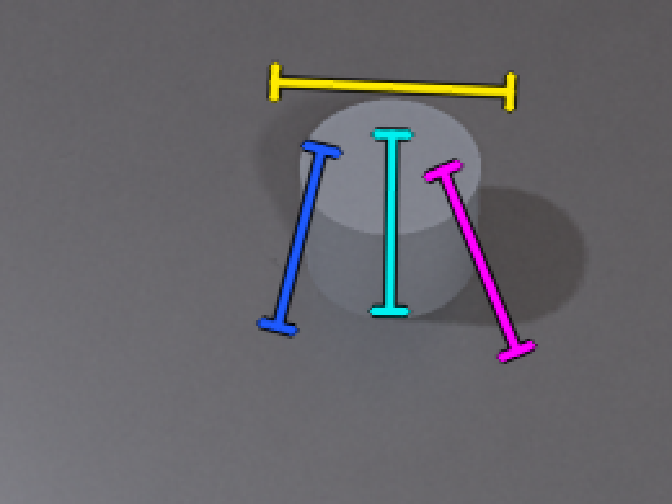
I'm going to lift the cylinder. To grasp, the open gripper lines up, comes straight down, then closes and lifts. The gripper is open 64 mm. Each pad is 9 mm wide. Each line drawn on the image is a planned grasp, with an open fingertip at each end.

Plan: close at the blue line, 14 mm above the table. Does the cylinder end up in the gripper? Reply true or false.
false
